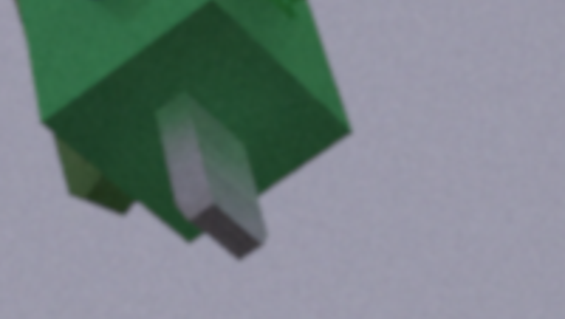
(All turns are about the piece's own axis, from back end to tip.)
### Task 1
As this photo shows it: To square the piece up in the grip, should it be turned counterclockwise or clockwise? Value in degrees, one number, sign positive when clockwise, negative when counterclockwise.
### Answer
-17
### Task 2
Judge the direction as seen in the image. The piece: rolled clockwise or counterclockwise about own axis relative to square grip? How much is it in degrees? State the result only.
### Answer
Clockwise, 17°
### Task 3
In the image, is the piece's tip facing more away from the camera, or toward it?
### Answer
Toward
